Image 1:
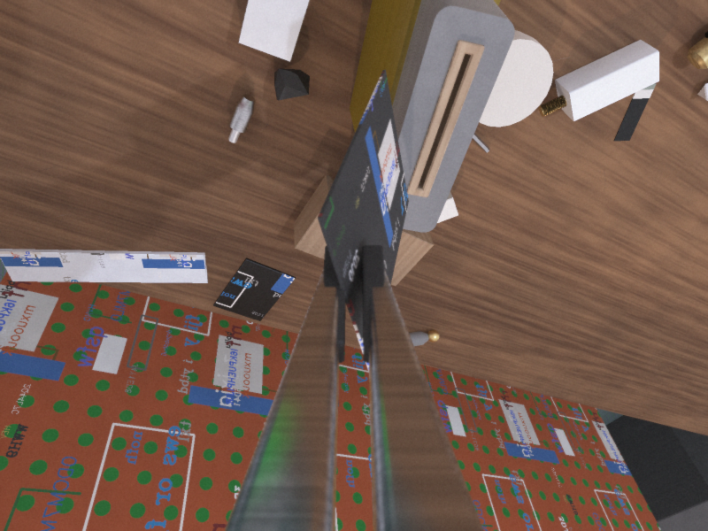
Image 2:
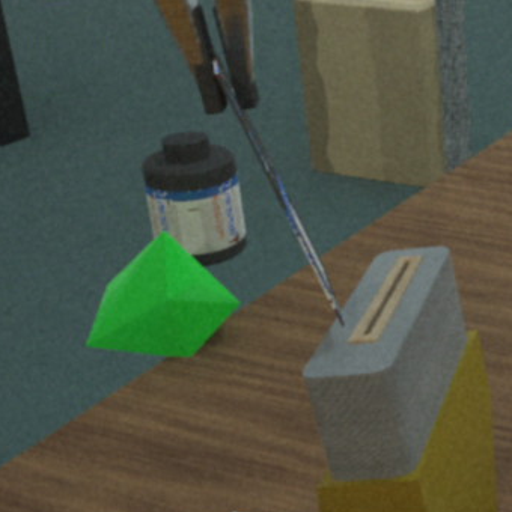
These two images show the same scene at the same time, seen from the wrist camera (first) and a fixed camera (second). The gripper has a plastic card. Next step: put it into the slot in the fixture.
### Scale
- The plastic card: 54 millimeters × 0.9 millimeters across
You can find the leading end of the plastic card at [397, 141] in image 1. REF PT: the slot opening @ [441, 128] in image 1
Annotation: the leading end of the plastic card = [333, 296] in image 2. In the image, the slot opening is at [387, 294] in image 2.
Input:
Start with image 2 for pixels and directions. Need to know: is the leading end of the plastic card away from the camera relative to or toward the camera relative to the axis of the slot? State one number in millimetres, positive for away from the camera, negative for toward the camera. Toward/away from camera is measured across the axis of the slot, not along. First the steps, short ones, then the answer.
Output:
Image 2: tip at [333, 296], slot at [387, 294]
Image 1: tip at [397, 141], slot at [441, 128]
Let g be the gap along the axis, d the offset away from image 2's camera, and s the offset to the right in image 2
s ≈ -17.2 mm
In image 2 it looks 3.5 mm out along the axis: 0.92 g + 0.4 d + 0.01 s = 3.5
In image 1 it looks -0.7 mm out along the axis: 0.46 g - 0.87 d + 0.17 s = -0.7
Solving: g = 4.1 mm, d = -0.4 mm
=> -0.4

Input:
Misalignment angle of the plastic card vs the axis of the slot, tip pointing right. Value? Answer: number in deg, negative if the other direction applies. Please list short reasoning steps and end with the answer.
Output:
Tip at [333, 296]
50 mm back along its center line: [266, 163]
If it were straight, that would be at [297, 155]
The difference has a component of 31.6 px left
At about 3.32 px/mm, that's 31.6 / 3.32 = 9.5 mm
Its tail end leans asin(9.5 / 50) = 11° that way, so its tip points right
=> +11

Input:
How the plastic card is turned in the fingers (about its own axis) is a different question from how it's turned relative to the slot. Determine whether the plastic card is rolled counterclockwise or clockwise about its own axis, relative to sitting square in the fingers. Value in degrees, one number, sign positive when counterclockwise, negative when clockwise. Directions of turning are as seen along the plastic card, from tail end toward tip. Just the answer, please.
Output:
+13

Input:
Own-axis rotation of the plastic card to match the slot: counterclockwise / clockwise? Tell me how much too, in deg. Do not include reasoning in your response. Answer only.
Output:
clockwise, 25 degrees
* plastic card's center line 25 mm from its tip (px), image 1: [386, 176]
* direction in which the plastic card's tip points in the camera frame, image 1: [0.21, -0.66, 0.72]
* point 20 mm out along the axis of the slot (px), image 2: [374, 240]
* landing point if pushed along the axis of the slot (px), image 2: [336, 307]
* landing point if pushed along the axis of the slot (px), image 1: [396, 136]
